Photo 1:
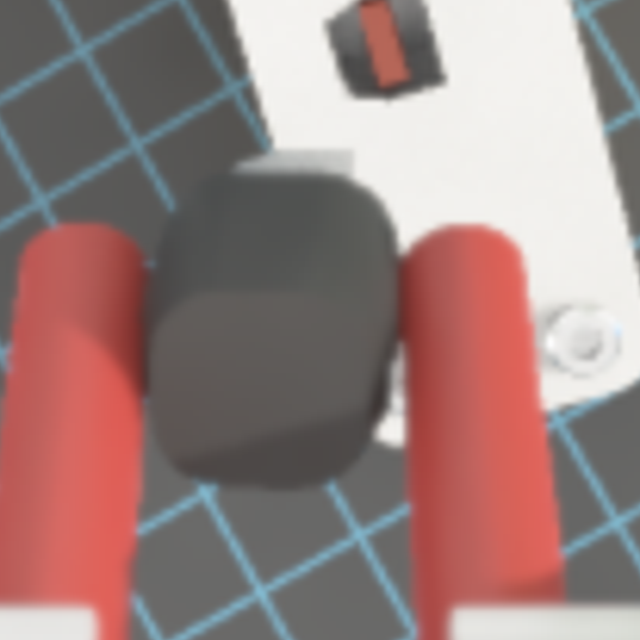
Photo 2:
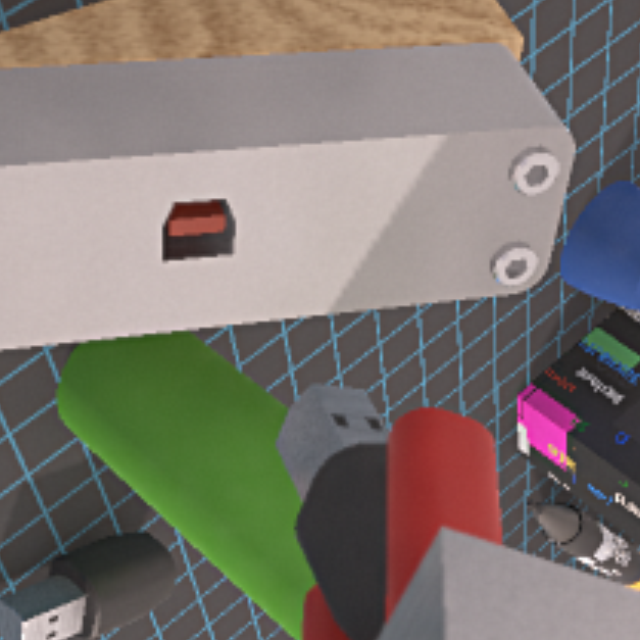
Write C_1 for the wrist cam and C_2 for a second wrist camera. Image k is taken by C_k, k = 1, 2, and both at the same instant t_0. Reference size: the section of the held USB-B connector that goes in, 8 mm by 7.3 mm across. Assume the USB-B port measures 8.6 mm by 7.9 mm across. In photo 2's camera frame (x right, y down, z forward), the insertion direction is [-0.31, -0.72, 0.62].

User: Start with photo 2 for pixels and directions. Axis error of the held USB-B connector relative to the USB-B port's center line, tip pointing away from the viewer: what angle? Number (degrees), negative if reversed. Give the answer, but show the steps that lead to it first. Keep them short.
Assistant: Tip at (324, 415)
10 mm back along its center line: (359, 482)
If it were straight, that would be at (355, 488)
The difference has a component of 3.6 px toward the viewer
At about 7.28 px/mm, that's 3.6 / 7.28 = 0.5 mm
Its back end leans asin(0.5 / 10) = 3° that way, so its tip points away from the viewer
Answer: 3
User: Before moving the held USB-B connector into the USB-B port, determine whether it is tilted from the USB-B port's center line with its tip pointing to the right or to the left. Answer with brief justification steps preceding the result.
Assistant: Tip at (324, 415)
10 mm back along its center line: (359, 482)
If it were straight, that would be at (355, 488)
The difference has a component of 5.4 px to the right
At about 10.99 px/mm, that's 5.4 / 10.99 = 0.5 mm
Its back end leans asin(0.5 / 10) = 3° that way, so its tip points to the left
Answer: left
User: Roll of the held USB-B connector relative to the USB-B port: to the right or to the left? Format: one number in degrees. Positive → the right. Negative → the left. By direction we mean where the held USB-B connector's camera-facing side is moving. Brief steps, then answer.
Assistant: Across its tip, its midline runs from (286, 412) to (361, 419)
Matched to the USB-B port, that would run from (284, 422) to (363, 410)
So it's rolled about 16° to the right
Answer: 16
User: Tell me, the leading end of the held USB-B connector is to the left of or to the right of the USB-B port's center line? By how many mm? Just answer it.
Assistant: 4.6 mm right
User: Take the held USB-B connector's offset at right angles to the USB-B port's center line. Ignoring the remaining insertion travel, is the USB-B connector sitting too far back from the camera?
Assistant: No.
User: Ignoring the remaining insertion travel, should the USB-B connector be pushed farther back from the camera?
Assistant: Yes.
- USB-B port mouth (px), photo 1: (383, 46)
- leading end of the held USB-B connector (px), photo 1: (295, 210)
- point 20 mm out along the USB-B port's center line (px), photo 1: (396, 120)
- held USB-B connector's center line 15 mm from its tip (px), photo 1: (278, 294)
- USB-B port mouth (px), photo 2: (199, 229)
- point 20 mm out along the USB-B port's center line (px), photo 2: (242, 339)
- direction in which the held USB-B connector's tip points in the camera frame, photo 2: [-0.35, -0.67, 0.66]
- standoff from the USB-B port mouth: 40.4 mm
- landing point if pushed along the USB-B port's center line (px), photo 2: (221, 177)
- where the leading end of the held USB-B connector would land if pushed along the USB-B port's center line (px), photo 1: (290, 41)
